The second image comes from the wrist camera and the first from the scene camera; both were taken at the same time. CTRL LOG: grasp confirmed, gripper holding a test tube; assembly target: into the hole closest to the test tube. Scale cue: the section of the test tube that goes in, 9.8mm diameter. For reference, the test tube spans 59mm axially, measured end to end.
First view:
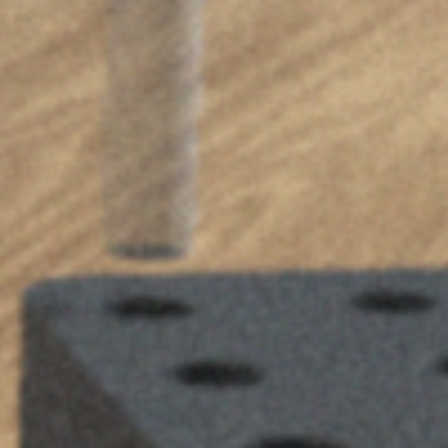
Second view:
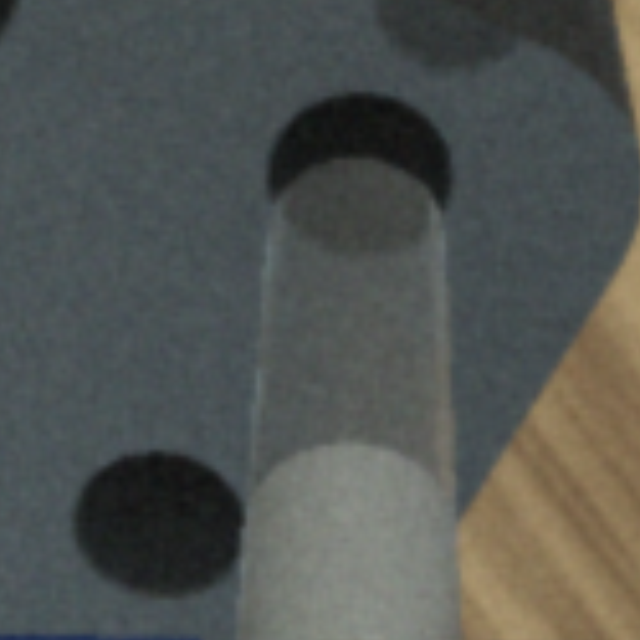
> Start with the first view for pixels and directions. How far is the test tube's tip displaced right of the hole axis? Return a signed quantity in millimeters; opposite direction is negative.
0.2

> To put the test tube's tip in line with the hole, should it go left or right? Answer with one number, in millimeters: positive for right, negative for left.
-0.2

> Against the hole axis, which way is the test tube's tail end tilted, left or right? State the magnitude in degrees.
0°
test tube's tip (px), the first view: (146, 252)
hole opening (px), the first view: (143, 307)
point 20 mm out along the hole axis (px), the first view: (149, 125)
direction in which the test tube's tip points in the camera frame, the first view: [-0.01, 0.97, 0.23]
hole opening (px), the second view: (361, 175)
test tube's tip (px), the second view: (356, 227)
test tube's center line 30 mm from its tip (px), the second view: (350, 544)
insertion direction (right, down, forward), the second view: [0.09, -0.40, 0.91]
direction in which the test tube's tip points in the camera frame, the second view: [0.10, -0.40, 0.91]
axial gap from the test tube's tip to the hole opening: 6.2 mm
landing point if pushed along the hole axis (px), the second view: (356, 175)
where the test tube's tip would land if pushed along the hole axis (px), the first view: (144, 307)
